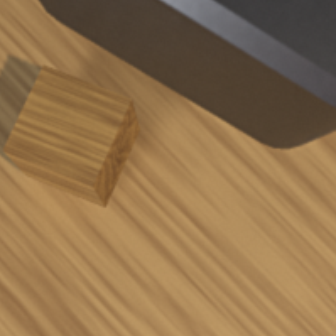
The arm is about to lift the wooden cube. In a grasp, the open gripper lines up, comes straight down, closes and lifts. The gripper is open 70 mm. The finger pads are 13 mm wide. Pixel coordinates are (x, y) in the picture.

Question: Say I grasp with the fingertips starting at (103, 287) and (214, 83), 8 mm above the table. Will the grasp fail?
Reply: Yes.
